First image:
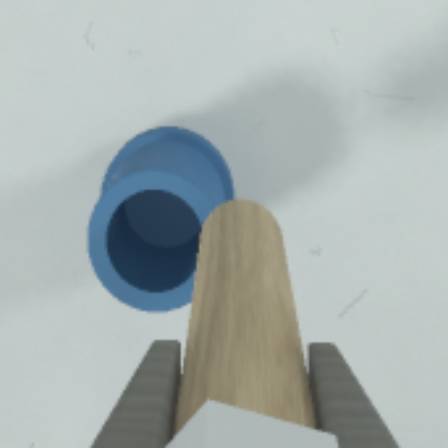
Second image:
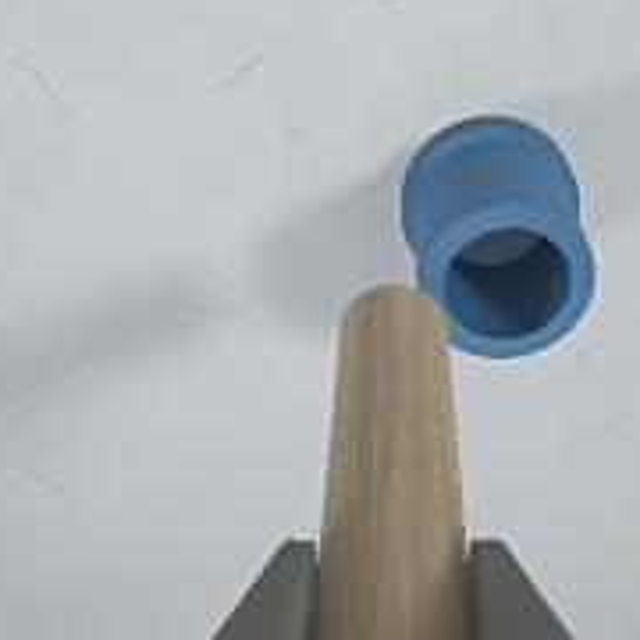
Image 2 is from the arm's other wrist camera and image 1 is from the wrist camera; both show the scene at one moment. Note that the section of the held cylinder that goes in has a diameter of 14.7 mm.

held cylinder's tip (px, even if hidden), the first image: (241, 239)
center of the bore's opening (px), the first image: (154, 240)
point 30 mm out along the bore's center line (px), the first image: (132, 309)
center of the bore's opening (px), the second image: (507, 285)
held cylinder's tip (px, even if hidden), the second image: (393, 324)
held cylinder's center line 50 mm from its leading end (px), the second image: (392, 582)
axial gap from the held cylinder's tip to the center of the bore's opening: 6 mm
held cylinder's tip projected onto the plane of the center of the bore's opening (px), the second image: (393, 302)
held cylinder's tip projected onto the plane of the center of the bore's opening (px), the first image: (241, 228)

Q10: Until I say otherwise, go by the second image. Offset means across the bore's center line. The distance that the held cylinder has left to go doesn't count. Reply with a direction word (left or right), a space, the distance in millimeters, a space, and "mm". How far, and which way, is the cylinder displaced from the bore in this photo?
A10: left 17 mm

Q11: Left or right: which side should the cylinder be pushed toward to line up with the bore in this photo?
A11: right

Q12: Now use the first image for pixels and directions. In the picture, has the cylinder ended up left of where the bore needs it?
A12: No

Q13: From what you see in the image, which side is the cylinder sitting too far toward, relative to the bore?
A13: The right

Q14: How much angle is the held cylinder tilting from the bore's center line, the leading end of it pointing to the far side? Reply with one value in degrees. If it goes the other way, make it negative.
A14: 0
